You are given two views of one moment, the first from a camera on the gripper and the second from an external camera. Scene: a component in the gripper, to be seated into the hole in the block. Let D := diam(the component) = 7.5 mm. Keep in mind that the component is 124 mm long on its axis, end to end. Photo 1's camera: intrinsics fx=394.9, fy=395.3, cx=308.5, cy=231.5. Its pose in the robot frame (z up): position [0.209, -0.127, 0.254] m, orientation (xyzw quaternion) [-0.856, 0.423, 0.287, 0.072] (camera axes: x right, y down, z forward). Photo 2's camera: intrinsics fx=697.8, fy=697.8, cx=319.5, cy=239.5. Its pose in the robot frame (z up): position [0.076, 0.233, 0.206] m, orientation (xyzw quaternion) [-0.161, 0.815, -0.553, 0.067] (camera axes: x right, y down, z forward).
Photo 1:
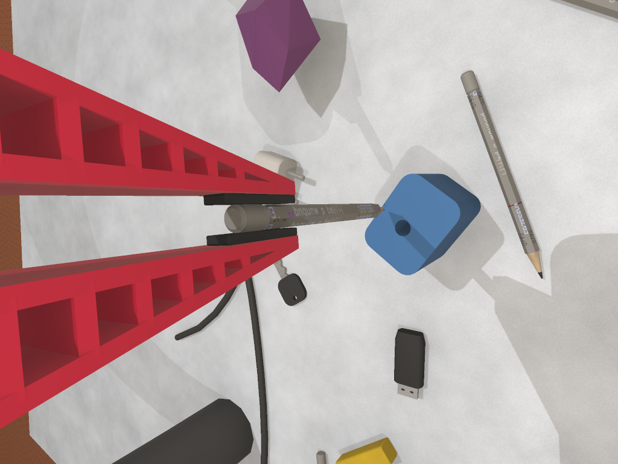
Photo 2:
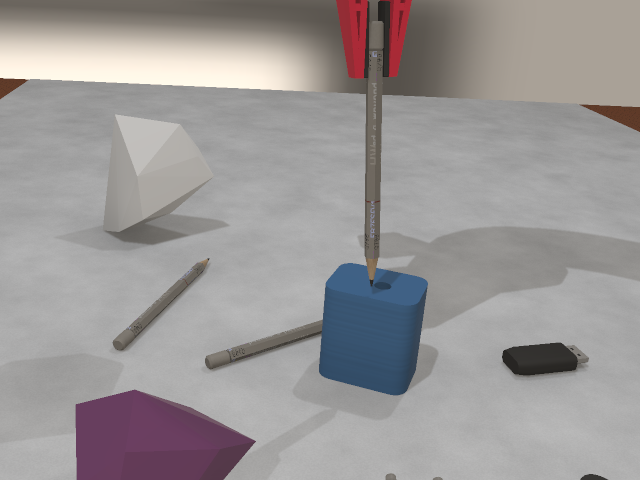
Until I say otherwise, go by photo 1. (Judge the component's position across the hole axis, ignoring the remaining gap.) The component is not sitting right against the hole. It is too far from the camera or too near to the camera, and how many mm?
Too far from the camera, by 5.8 mm.
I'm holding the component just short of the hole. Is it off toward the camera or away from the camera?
It's off away from the camera.
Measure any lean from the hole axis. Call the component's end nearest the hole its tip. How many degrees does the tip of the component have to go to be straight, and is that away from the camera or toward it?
6°, toward the camera
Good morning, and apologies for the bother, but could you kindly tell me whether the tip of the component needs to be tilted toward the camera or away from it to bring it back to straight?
Toward
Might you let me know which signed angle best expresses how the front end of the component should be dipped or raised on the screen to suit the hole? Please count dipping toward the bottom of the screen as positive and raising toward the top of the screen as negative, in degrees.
-2°
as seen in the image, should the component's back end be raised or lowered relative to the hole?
it should be lowered.
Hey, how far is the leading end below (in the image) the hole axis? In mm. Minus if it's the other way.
-11.8
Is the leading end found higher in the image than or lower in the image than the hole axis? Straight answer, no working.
Higher
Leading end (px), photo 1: (383, 209)
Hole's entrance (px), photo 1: (402, 228)
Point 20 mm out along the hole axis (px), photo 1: (388, 232)
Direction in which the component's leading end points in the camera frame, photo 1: [0.48, -0.07, 0.87]
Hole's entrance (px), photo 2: (382, 285)
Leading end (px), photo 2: (371, 286)
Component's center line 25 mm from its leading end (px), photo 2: (372, 237)
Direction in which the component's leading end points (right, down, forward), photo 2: [0.01, 0.95, 0.32]
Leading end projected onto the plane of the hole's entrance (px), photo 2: (370, 295)
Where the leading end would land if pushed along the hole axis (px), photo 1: (387, 209)
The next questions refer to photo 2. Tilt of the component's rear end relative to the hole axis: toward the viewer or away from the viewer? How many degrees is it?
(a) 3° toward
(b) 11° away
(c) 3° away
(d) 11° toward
c
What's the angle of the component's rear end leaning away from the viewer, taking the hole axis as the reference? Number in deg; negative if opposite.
+3
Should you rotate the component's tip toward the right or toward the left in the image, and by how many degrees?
Toward the left, 5°
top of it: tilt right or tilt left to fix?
right
